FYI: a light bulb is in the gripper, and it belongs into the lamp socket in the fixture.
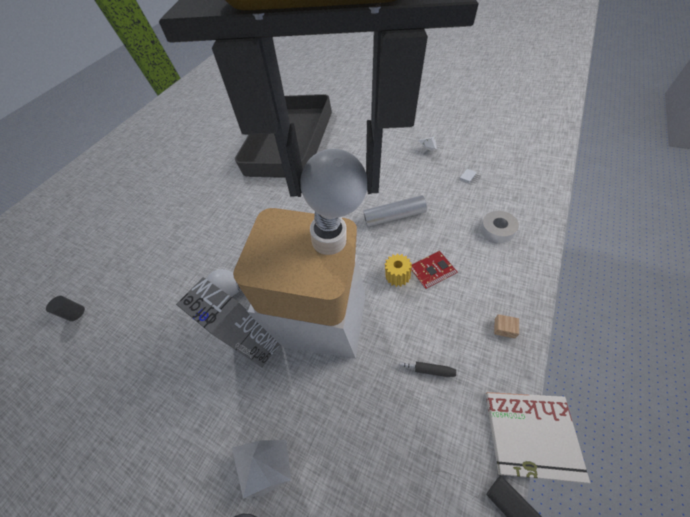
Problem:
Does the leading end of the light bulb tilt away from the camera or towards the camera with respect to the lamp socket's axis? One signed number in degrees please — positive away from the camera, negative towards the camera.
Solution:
11
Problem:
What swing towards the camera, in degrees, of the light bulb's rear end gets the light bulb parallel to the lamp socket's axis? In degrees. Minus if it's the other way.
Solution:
-11
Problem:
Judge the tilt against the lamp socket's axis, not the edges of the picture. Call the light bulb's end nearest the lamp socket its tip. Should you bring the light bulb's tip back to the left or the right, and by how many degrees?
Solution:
The right, 7°
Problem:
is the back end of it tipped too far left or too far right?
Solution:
right
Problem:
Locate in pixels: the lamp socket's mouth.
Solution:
[328, 227]
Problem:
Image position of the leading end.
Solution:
[327, 219]
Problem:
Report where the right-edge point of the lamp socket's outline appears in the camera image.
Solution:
[342, 226]
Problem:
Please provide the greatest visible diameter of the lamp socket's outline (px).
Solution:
29 px
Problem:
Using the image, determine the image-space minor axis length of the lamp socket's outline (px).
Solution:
23 px
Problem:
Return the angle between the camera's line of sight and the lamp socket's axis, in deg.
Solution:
38°
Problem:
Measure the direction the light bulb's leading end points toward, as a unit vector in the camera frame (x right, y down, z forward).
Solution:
[-0.14, 0.36, 0.92]
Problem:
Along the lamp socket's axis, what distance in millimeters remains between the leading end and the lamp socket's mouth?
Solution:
4.0 mm
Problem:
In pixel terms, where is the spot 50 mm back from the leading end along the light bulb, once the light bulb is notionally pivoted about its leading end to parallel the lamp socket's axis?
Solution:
[322, 152]
